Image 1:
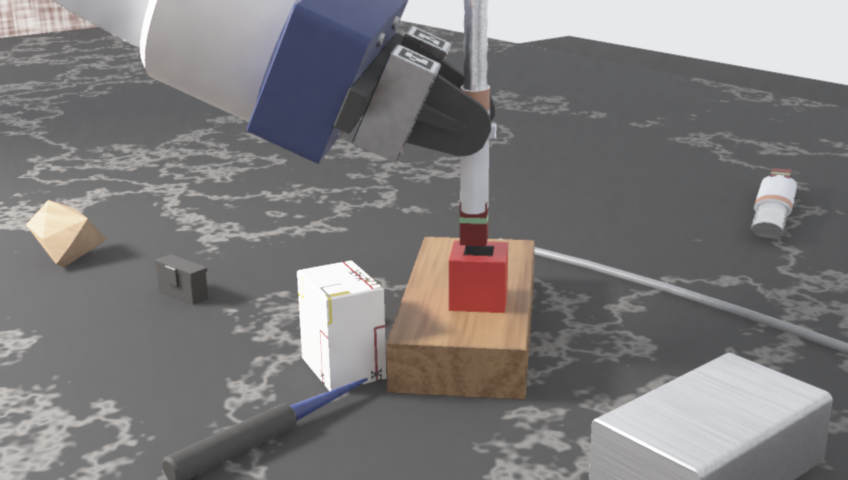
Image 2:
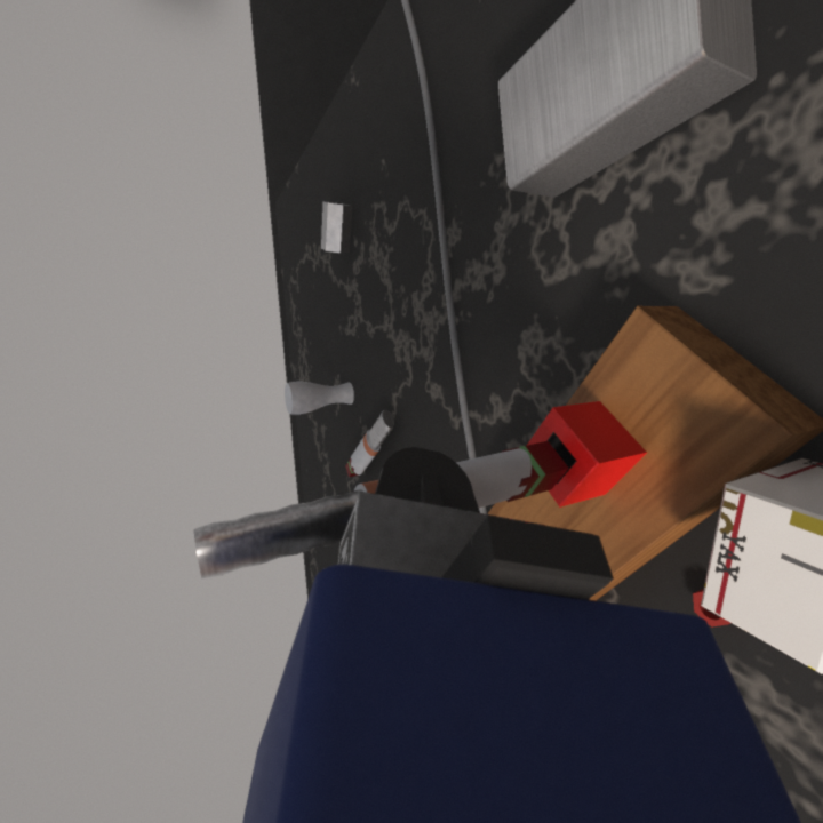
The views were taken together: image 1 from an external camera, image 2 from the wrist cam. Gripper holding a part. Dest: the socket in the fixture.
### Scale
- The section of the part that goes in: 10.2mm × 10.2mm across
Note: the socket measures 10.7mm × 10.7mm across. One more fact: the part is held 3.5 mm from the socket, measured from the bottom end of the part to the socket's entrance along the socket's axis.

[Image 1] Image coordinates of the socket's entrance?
[479, 250]
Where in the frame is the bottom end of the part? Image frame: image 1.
[473, 241]
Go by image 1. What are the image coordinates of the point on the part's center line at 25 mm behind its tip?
[474, 177]
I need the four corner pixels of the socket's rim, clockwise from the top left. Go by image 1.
[466, 245], [494, 245], [492, 256], [463, 255]
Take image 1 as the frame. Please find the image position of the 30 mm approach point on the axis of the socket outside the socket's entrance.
[479, 174]
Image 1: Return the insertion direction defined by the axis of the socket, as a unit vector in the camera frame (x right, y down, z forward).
[0.01, 0.94, 0.35]
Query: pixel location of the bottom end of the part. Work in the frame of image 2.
[550, 465]
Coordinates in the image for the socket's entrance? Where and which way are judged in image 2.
[555, 457]
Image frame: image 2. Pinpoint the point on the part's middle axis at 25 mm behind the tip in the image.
[479, 483]
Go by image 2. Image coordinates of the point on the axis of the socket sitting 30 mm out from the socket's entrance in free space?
[473, 475]
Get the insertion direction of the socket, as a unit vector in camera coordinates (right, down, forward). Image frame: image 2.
[0.87, -0.10, 0.47]
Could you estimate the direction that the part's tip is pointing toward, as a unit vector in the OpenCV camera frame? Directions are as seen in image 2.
[0.89, -0.14, 0.44]
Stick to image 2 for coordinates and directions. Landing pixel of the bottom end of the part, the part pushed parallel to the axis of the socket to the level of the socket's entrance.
[559, 463]
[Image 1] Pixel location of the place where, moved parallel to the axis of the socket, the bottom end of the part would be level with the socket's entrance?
[473, 250]
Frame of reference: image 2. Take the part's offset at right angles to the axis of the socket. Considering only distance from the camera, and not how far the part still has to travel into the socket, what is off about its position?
It is too close to the camera
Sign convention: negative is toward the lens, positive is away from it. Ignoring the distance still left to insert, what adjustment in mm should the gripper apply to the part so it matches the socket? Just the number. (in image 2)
1
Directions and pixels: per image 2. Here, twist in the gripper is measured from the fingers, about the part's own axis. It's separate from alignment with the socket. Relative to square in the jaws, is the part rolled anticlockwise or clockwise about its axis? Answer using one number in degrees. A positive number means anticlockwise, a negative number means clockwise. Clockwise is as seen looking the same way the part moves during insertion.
0
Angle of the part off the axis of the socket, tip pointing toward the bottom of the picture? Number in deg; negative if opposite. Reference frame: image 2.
-1
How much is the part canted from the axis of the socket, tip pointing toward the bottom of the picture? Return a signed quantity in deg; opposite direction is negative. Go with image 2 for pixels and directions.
-1
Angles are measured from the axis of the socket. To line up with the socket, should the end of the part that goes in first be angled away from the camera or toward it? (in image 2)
away
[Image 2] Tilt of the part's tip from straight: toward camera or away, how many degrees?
Toward, 3°
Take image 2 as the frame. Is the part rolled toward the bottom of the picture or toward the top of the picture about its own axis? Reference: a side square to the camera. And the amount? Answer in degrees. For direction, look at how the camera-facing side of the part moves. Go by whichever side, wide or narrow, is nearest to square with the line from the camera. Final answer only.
28° up
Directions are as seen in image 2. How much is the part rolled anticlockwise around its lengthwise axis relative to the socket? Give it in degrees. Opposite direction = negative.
0
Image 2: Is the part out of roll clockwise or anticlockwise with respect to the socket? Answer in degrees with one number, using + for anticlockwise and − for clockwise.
0
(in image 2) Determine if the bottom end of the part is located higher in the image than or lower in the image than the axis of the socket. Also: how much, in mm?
2 mm lower
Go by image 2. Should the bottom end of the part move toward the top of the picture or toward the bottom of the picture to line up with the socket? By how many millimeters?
2 mm up
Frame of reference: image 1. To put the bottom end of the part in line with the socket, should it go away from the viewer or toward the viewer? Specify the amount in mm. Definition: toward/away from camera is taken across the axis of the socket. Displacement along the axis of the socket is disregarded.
0 mm
